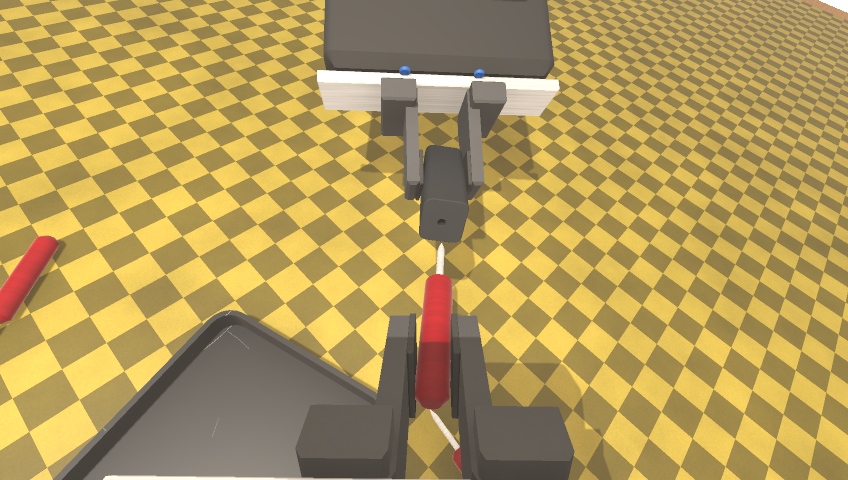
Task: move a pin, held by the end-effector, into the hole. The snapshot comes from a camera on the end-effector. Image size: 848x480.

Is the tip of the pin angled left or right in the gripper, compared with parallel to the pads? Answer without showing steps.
Right
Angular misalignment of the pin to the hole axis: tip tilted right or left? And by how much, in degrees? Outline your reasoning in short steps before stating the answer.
Tip at (441, 243)
50 mm back along its center line: (434, 353)
If it were straight, that would be at (444, 354)
The difference has a component of 10.3 px left
At about 3.5 px/mm, that's 10.3 / 3.5 = 2.9 mm
Its back end leans asin(2.9 / 50) = 3° that way, so its tip points right
=> Right, 3°
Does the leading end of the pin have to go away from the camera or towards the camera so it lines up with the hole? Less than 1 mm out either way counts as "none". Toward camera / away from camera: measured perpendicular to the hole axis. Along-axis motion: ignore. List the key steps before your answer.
Tip at (441, 243), hole at (441, 222)
Gap along the axis ≈ 7.9 mm
Pushed straight in, it lands at (441, 230)
Its miss has a component of 8.1 px away from the camera
Scale that way ≈ 2.01 px/mm
Offset = 8.1 / 2.01 = 4.0 mm
=> Towards
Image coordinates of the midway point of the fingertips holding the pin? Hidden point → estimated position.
(433, 345)
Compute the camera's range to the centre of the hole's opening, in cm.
15.4 cm
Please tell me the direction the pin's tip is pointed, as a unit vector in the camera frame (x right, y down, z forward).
[0.08, -0.63, 0.78]
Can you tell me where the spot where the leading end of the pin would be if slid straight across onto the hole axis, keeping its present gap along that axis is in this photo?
(442, 235)
